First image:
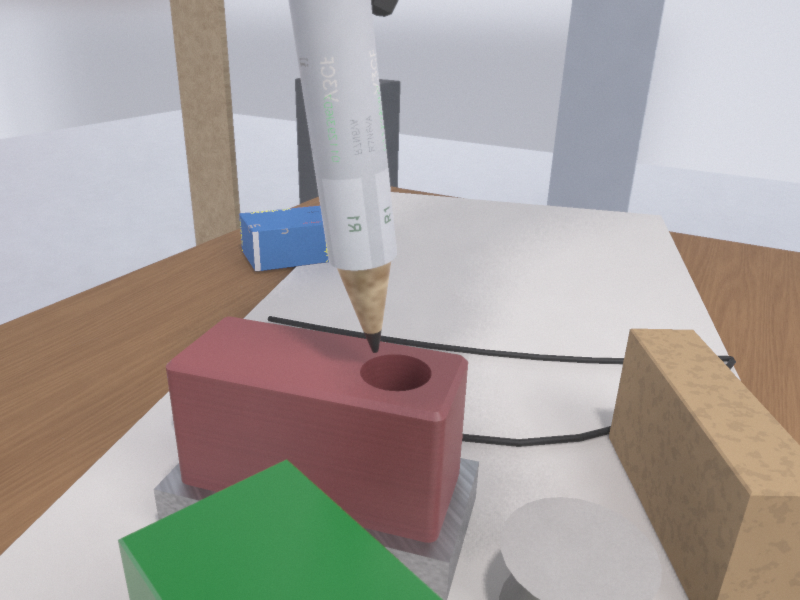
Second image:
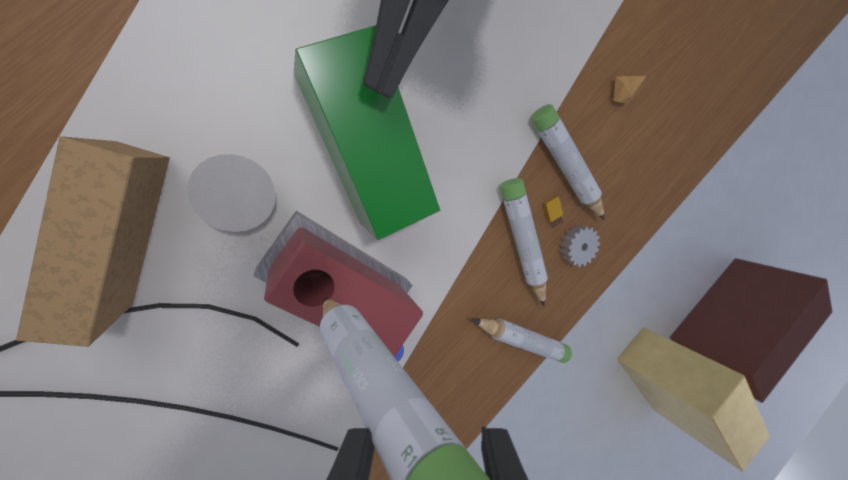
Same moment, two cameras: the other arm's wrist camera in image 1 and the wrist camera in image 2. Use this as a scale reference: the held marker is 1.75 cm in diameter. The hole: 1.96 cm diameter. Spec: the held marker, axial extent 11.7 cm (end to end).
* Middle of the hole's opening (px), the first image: [395, 371]
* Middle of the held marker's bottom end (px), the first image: [375, 351]
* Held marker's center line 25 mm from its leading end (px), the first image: [364, 267]
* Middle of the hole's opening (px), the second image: [314, 288]
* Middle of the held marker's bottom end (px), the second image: [325, 299]
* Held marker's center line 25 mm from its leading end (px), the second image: [339, 321]
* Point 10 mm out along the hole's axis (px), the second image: [315, 296]
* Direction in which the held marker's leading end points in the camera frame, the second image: [-0.49, -0.23, 0.84]
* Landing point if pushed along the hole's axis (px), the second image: [324, 295]
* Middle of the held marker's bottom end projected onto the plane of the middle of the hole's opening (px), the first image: [375, 366]

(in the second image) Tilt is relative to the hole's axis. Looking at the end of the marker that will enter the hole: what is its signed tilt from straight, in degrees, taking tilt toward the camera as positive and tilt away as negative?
1.6°

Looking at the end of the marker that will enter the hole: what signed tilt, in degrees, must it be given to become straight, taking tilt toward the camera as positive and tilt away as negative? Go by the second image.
-1.6°

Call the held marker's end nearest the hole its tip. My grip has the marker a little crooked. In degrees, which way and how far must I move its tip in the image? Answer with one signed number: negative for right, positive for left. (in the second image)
-7.1°

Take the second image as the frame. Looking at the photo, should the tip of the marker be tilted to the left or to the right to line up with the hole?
To the right.

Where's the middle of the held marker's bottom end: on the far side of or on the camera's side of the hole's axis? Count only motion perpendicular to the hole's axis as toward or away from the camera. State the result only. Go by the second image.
Far side

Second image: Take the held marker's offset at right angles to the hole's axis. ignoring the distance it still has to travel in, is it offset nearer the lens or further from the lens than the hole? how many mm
further from the lens, 5.1 mm

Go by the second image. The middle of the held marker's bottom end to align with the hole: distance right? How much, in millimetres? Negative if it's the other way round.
-3.8

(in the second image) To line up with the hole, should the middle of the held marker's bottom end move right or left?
Left

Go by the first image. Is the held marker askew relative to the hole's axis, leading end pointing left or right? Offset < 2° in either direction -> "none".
Right

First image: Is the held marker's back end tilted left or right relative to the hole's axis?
Left
